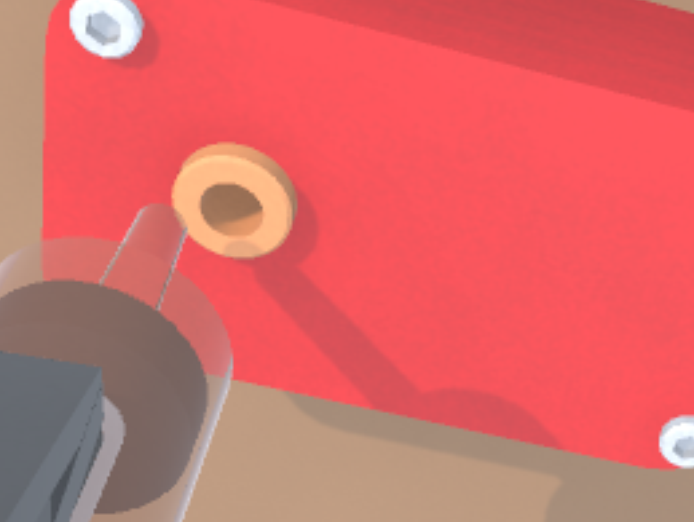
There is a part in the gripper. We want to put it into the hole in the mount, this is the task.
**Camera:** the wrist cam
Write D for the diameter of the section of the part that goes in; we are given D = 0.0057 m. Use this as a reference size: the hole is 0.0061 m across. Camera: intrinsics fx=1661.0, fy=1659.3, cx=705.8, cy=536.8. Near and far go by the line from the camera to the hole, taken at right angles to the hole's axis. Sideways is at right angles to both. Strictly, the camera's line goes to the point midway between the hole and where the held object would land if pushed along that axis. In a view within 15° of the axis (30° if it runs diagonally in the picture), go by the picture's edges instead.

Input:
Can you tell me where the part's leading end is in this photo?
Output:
[161, 225]
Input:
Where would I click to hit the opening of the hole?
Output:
[231, 210]
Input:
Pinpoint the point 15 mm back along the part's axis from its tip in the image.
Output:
[121, 313]
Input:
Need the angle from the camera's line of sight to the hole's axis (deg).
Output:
34
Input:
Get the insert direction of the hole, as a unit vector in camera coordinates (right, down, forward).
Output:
[0.00, -0.67, 0.74]
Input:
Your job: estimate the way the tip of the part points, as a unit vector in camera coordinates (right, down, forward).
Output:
[-0.02, -0.65, 0.76]
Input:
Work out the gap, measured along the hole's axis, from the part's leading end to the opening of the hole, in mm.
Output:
6.4
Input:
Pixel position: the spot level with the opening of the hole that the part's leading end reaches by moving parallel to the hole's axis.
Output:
[178, 189]
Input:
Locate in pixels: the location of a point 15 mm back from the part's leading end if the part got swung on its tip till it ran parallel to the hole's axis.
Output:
[119, 318]
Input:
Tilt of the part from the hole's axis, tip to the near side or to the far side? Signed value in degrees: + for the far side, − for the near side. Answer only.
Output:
2
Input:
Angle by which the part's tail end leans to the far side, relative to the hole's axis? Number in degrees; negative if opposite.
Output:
-2
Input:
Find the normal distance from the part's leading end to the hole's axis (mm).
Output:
5.2
